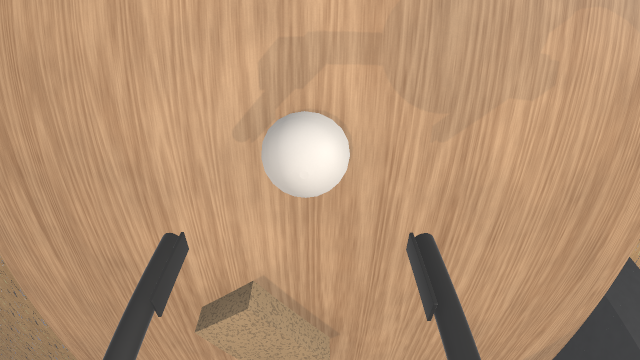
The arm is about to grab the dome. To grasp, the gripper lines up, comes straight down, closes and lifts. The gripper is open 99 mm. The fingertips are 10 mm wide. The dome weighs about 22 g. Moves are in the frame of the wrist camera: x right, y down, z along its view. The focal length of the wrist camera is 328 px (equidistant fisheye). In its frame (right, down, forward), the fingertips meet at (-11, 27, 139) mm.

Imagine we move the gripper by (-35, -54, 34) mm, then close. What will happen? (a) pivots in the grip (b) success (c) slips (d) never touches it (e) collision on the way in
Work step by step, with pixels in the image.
Open fingertips: (155, 134) and (327, 129)
Their height above the table: 12 mm
Way in: a finger hits the dome at (328, 141).
Answer: e

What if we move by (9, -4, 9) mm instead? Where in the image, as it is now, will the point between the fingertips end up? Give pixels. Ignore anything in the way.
(315, 230)

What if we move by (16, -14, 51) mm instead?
(328, 201)

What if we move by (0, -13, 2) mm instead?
(294, 211)

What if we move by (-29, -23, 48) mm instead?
(250, 187)

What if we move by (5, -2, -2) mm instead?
(305, 239)

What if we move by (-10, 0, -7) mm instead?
(269, 245)

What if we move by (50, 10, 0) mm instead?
(407, 264)
